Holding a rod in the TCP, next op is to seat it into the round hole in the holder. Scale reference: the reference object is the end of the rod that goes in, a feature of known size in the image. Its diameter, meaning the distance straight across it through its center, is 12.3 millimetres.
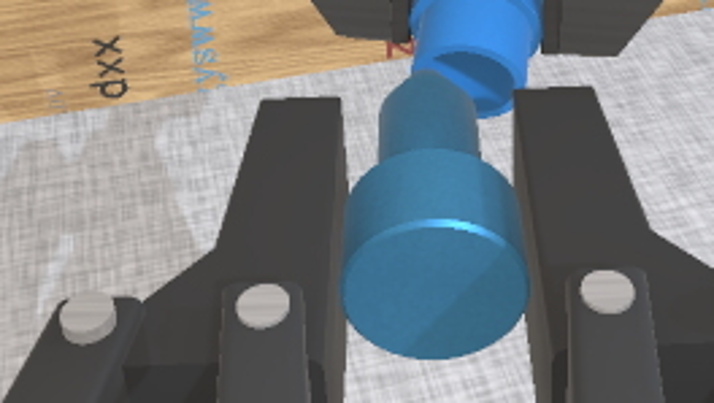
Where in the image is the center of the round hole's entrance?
[467, 83]
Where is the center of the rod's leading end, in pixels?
[426, 83]
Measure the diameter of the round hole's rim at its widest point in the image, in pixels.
96
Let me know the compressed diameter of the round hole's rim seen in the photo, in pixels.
60
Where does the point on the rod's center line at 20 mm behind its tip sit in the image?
[430, 186]
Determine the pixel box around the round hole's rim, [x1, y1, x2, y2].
[420, 51, 515, 112]
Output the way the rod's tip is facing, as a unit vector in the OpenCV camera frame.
[-0.02, -0.46, 0.89]
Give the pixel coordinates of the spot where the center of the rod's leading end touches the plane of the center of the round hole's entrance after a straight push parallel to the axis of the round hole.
[427, 78]
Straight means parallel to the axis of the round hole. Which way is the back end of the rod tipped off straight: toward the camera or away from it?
The back end is tipped toward the camera.
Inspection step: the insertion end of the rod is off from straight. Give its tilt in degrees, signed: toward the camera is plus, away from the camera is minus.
-17°
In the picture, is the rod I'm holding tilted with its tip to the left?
Yes
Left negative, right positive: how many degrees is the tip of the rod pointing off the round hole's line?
-8°
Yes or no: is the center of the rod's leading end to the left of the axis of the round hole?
yes
